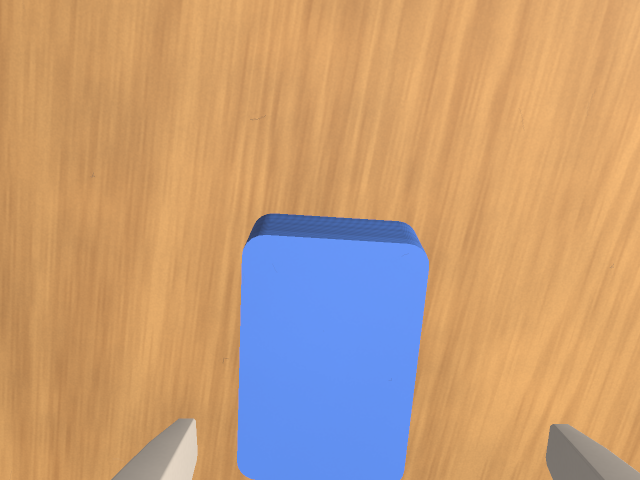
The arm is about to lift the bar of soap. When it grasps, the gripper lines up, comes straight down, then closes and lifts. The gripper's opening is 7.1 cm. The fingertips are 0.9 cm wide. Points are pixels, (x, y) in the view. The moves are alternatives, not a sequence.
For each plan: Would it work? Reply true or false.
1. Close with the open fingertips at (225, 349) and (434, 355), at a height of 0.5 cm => true
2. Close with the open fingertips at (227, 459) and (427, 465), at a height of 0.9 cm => false
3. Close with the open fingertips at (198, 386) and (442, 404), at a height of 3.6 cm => false
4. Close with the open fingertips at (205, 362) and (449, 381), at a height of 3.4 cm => false
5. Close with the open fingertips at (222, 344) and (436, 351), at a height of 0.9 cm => true
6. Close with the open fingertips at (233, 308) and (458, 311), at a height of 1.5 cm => true
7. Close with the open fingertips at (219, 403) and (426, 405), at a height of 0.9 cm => true
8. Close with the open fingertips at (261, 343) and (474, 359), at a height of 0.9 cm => false
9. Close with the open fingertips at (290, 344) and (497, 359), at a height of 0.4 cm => false
